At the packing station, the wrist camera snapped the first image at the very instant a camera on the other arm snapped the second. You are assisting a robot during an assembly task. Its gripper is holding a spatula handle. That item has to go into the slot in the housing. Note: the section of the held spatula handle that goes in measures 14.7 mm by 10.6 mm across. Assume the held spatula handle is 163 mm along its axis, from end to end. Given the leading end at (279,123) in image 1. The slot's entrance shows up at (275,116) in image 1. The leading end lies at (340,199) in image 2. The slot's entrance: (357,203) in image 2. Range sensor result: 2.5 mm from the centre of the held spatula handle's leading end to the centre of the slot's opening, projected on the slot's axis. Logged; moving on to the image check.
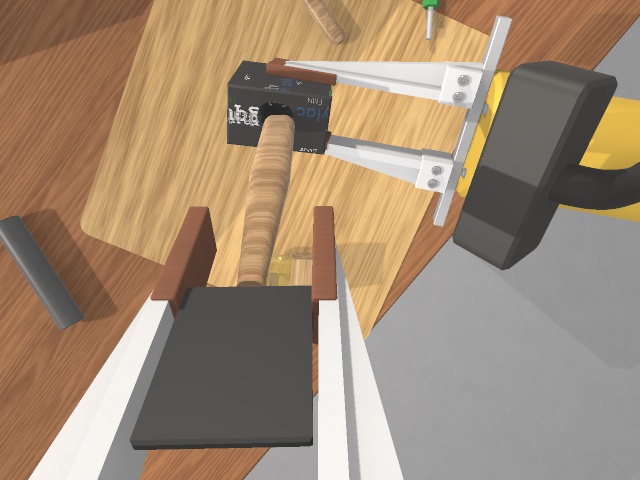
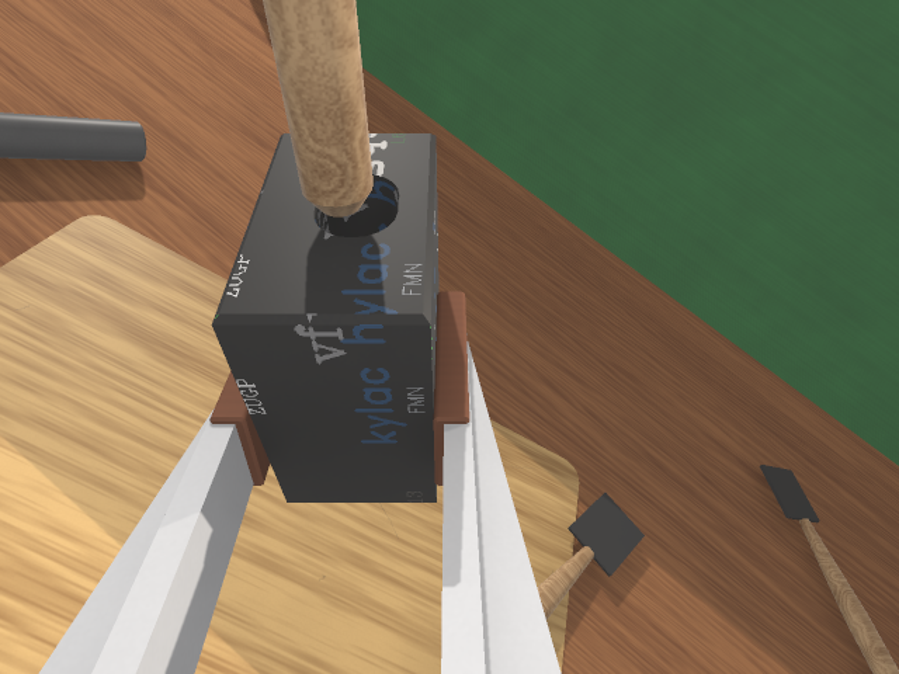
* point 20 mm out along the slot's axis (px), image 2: (340,82)
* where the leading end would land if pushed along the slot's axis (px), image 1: (280,121)
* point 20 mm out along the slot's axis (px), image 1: (271,131)

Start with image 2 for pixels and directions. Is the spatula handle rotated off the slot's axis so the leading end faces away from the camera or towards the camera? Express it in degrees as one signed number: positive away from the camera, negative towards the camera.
+1

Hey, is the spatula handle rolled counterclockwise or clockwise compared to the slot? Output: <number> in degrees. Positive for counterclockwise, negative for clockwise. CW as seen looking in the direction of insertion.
+7

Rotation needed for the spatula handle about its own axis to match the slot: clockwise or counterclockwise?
clockwise
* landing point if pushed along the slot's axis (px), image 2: (342,212)

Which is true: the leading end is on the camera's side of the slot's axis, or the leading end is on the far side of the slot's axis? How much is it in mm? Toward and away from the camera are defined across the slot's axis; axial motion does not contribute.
camera's side, 2 mm

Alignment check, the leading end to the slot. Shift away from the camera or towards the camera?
away
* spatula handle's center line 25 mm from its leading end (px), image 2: (315,33)
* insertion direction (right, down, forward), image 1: [-0.01, -0.56, 0.83]
